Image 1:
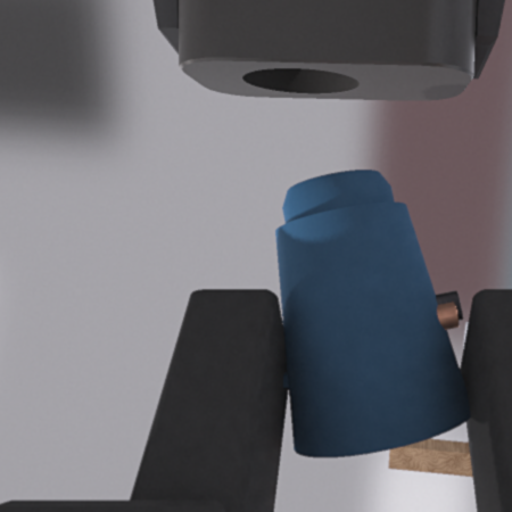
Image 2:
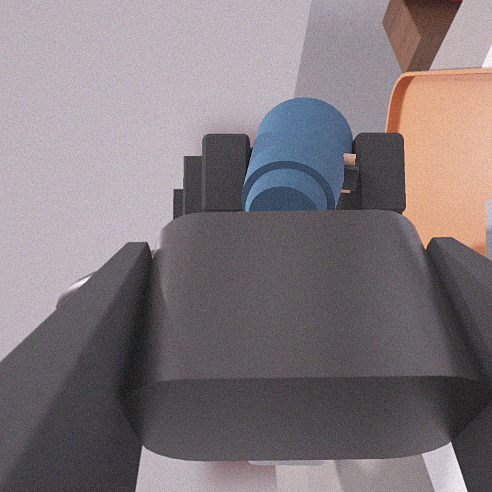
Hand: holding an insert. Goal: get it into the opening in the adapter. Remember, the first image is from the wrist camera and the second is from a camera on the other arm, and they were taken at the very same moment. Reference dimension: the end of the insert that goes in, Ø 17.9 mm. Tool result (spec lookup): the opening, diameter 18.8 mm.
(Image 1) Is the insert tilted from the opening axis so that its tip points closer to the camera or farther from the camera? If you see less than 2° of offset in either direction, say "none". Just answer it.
Farther
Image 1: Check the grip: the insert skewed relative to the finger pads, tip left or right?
Left
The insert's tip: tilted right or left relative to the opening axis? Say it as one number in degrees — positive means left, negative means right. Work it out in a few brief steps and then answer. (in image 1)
Tip at (334, 183)
30 mm back along its center line: (371, 366)
If it were straight, that would be at (331, 365)
The difference has a component of 38.5 px right
At about 6.15 px/mm, that's 38.5 / 6.15 = 6.3 mm
Its tail end leans asin(6.3 / 30) = 12° that way, so its tip points left
So: 12
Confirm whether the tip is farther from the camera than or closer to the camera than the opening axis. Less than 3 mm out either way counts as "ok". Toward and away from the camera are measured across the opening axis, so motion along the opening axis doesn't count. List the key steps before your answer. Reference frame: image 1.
Image 1: tip at (334, 183), opening at (301, 82)
Image 2: tip at (283, 218), opening at (259, 269)
Let g be the gap along the axis, d the offset away from image 1's camera, and s the offset to the right in image 1
s ≈ 5.5 mm
In image 1 it looks 15.4 mm out along the axis: 0.98 g + 0.2 d - 0.01 s = 15.4
In image 2 it looks 10.9 mm out along the axis: 0.75 g + 0.66 d + 0.04 s = 10.9
Solving: g = 16.2 mm, d = -2.3 mm
So: ok
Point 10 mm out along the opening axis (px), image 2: (257, 233)
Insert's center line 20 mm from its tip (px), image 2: (294, 177)
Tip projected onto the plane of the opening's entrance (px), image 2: (289, 275)
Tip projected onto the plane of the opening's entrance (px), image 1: (336, 80)
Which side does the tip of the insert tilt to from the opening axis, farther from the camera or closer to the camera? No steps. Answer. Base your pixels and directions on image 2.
Closer
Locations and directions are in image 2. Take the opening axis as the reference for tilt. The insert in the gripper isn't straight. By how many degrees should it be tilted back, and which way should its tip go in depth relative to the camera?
10°, tip away from the camera
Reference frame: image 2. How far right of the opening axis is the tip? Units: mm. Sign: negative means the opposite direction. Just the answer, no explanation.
5.5
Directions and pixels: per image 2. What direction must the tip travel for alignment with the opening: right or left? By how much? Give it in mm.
5.5 mm left
